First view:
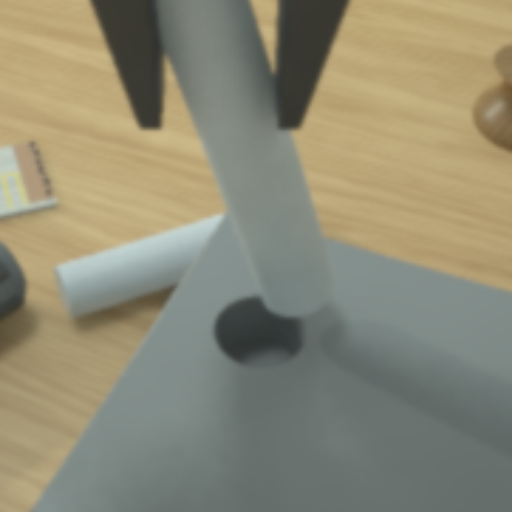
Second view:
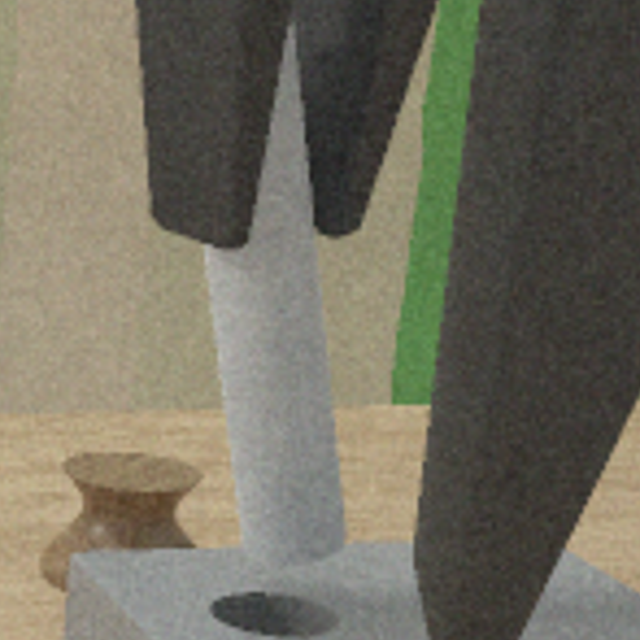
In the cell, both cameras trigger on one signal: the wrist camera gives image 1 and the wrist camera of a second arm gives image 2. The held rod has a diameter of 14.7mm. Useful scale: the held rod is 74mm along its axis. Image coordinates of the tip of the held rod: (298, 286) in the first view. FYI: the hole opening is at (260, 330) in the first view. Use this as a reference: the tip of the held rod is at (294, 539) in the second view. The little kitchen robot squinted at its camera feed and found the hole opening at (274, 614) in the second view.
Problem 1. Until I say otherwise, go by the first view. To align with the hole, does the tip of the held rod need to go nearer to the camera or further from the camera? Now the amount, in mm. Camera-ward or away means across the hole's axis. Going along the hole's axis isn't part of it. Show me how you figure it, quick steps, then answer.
The first view: tip at (298, 286), hole at (260, 330)
The second view: tip at (294, 539), hole at (274, 614)
Let g be the gap along the axis, d the offset away from the first view's camera, and s the offset to the right in the first view
s ≈ 6.6 mm
In the first view it looks 9.1 mm out along the axis: 0.62 g + 0.78 d - 0.02 s = 9.1
In the second view it looks 10.9 mm out along the axis: 0.95 g + 0.24 d + 0.22 s = 10.9
Solving: g = 8.7 mm, d = 4.9 mm
Answer: nearer, 4.9 mm

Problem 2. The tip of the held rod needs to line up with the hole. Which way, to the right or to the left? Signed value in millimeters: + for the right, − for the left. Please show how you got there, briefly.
Tip at (298, 286), hole at (260, 330)
Gap along the axis ≈ 8.7 mm
Pushed straight in, it lands at (295, 315)
Its miss has a component of 33.4 px to the right
Scale that way ≈ 5.06 px/mm
Offset = 33.4 / 5.06 = 6.6 mm
Answer: -6.6

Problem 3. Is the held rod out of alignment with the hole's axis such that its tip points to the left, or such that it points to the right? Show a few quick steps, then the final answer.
Tip at (298, 286)
50 mm back along its center line: (228, 84)
If it were straight, that would be at (322, 75)
The difference has a component of 93.6 px to the left
At about 6.36 px/mm, that's 93.6 / 6.36 = 14.7 mm
Its upper end leans asin(14.7 / 50) = 17° that way, so its tip points to the right
Answer: right
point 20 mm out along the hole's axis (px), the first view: (265, 262)
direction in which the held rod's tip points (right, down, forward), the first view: [0.28, 0.79, 0.55]
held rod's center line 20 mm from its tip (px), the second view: (279, 414)
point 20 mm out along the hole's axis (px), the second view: (289, 477)
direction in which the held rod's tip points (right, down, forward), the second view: [0.15, 0.87, 0.48]
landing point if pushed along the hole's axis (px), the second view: (288, 597)
